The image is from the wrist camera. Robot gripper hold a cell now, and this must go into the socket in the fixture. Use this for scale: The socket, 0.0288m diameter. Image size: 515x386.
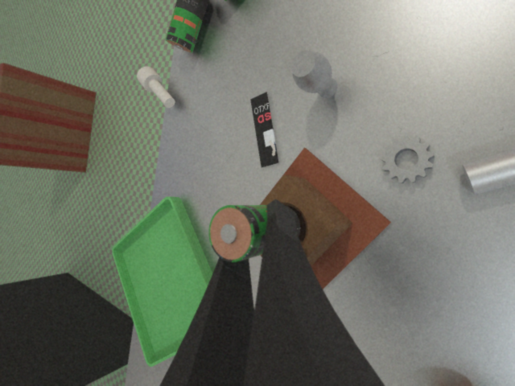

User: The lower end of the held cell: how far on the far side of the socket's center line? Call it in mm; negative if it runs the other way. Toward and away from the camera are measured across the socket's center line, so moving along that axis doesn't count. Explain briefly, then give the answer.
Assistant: Tip at (280, 226), socket at (283, 228)
Gap along the axis ≈ 4.7 mm
Pushed straight in, it lands at (284, 225)
Its miss has a component of 1.3 px nearer to the camera
Scale that way ≈ 1.44 px/mm
Offset = 1.3 / 1.44 = 0.9 mm
Answer: -0.9

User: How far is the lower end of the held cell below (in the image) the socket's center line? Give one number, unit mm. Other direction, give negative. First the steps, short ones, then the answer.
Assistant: Tip at (280, 226), socket at (283, 228)
Gap along the axis ≈ 4.7 mm
Pushed straight in, it lands at (284, 225)
Its miss has a component of 2.4 px toward the top of the picture
Scale that way ≈ 1.64 px/mm
Offset = 2.4 / 1.64 = 1.5 mm
Answer: -1.5

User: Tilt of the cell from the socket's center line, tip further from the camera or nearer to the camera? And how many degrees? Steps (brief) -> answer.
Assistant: If it were straight, the cell would be seen about 29° from end-on
It's seen about 28° from end-on
Its back end leans 29 - 28 = 1° nearer to the camera, so its tip points further from the camera
Answer: further, 1°

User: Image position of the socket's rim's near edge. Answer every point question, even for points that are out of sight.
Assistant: (304, 225)

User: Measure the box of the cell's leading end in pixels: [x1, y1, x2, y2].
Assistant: [262, 204, 300, 248]

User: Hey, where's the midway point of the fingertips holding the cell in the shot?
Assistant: (257, 225)

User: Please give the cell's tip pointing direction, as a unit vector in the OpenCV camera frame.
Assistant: [0.53, 0.03, 0.85]

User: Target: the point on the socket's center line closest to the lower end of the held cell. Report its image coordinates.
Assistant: (279, 229)

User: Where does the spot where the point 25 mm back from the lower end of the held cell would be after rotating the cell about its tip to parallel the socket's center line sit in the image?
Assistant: (258, 229)

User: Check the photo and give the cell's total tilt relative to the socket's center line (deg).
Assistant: 1°
